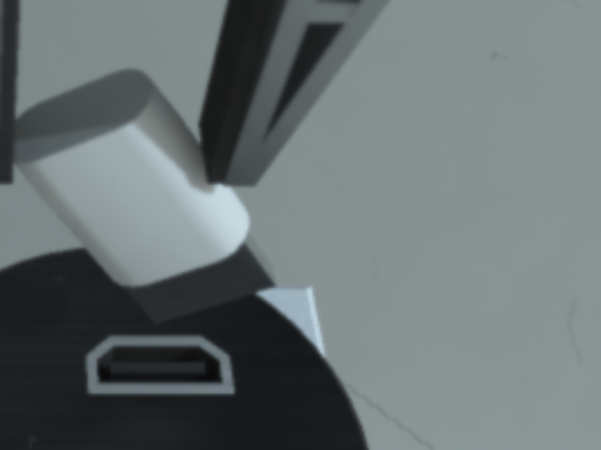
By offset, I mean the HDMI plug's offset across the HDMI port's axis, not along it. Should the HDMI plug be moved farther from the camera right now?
No

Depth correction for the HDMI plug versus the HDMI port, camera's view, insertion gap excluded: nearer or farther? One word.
nearer

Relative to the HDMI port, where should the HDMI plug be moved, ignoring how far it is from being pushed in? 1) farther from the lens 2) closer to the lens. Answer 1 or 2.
2

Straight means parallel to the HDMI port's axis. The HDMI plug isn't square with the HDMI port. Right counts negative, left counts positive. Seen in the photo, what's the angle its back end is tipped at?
32°

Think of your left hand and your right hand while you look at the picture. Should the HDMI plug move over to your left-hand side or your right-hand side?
It should move over to the left-hand side.

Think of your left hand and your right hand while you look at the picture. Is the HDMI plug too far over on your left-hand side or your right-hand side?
It's too far over on the right-hand side.

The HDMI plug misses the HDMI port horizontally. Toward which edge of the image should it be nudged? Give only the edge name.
left
